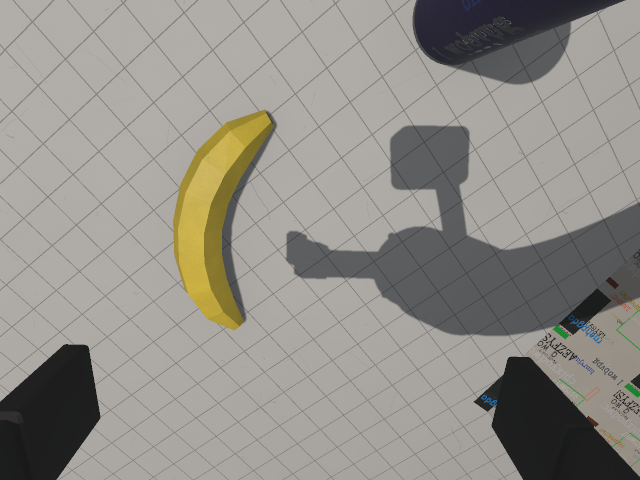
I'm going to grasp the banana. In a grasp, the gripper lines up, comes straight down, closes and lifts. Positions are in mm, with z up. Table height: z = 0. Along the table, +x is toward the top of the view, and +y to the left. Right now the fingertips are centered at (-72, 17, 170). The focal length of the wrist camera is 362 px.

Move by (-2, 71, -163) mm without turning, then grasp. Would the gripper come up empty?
No

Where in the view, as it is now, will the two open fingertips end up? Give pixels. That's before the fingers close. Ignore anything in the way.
(126, 223) and (281, 229)

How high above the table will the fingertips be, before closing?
7 mm

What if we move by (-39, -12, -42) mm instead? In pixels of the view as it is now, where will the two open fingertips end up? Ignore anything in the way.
(204, 392) and (463, 398)

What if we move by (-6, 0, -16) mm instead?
(129, 361) and (470, 370)

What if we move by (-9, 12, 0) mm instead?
(57, 411) and (451, 419)

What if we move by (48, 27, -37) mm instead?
(46, 173) and (381, 188)

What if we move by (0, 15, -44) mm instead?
(121, 303) and (403, 312)

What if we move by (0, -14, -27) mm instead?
(186, 326) and (501, 335)

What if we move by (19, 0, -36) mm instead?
(146, 262) and (455, 273)

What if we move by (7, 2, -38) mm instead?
(149, 292) and (444, 302)
